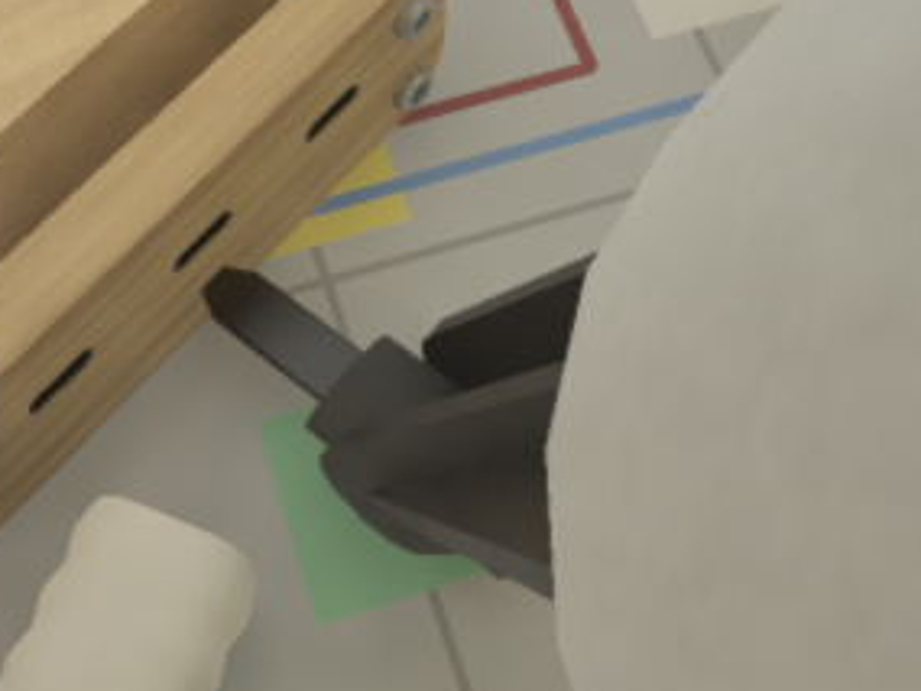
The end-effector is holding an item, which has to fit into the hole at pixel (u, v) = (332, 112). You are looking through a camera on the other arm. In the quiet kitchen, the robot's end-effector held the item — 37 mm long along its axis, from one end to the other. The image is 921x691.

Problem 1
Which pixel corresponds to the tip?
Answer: [212, 278]

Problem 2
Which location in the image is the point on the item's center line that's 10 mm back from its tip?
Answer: [296, 342]

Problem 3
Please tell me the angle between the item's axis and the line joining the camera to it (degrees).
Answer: 68

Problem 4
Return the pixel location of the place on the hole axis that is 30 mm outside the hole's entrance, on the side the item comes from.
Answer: [599, 306]

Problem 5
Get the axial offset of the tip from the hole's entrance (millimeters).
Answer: 0

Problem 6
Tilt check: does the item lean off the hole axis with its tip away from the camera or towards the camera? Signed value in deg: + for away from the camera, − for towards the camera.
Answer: 1

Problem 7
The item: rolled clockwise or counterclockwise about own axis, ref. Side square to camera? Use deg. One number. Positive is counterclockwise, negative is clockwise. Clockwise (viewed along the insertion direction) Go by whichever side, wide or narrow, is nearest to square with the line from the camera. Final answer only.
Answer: -19
